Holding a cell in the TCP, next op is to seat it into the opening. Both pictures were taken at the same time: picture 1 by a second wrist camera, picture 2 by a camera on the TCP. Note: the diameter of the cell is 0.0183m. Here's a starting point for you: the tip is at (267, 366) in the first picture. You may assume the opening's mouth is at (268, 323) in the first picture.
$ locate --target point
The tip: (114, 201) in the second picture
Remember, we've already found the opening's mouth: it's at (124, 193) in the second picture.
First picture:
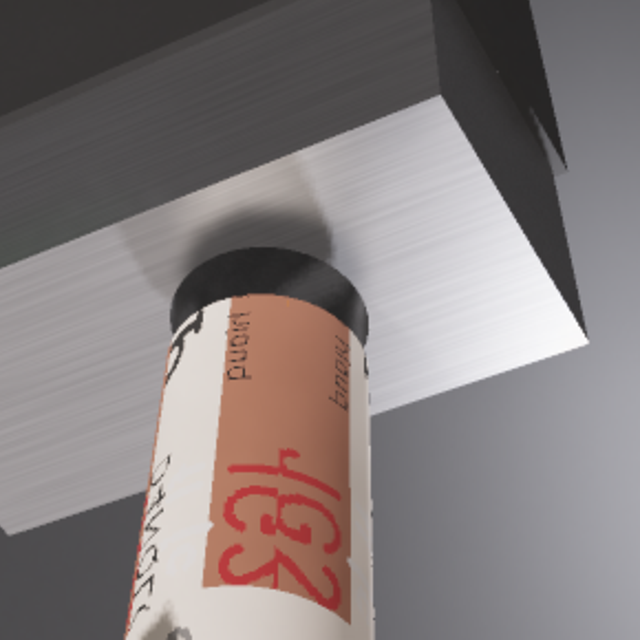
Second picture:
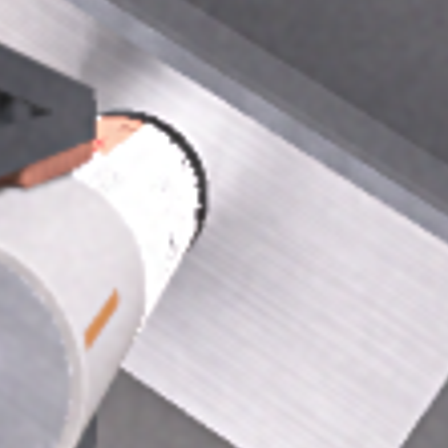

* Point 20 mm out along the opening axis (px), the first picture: (256, 517)
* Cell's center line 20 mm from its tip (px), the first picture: (253, 577)
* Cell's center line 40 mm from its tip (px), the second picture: (30, 284)
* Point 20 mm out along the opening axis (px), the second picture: (92, 226)
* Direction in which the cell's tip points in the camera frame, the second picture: [0.19, 0.00, 0.98]
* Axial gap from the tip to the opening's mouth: 5.2 mm
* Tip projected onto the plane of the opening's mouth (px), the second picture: (122, 193)
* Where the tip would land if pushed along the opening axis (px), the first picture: (270, 321)
